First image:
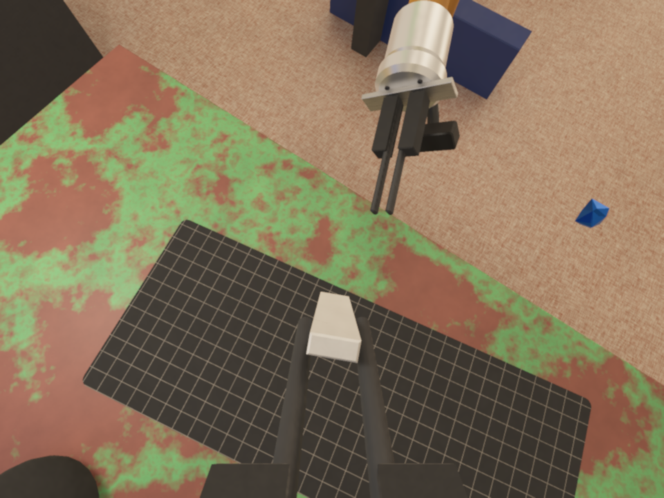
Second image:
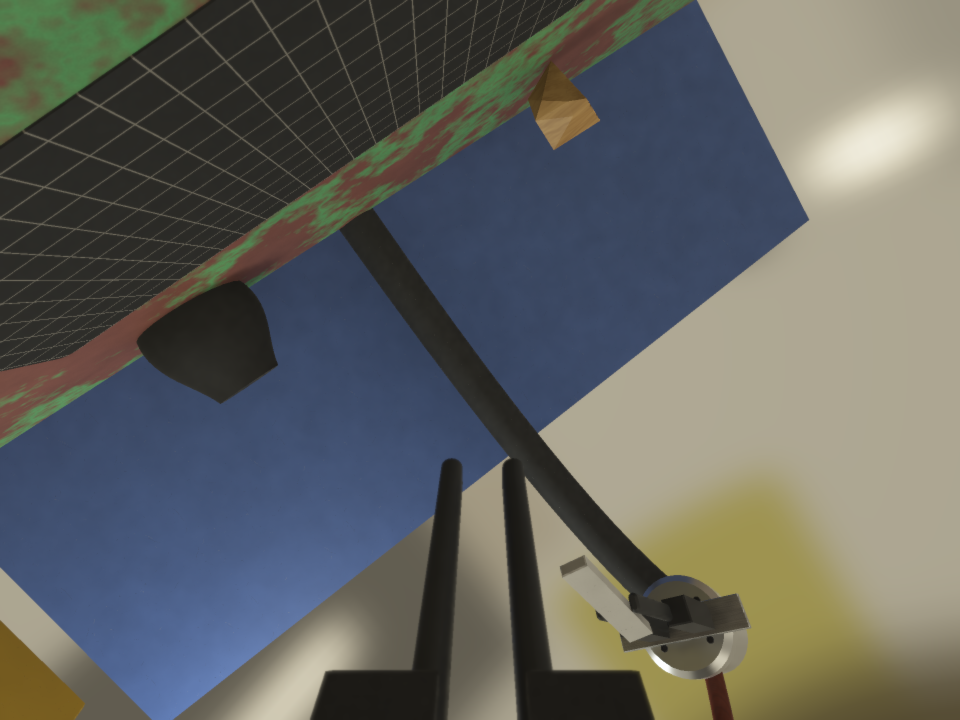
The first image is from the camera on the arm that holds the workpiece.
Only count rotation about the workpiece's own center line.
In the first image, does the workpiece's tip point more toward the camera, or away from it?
Away
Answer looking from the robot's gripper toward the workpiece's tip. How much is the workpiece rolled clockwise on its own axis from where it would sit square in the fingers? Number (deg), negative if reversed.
10
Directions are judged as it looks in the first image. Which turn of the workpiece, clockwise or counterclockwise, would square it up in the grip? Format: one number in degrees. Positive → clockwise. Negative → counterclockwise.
-10
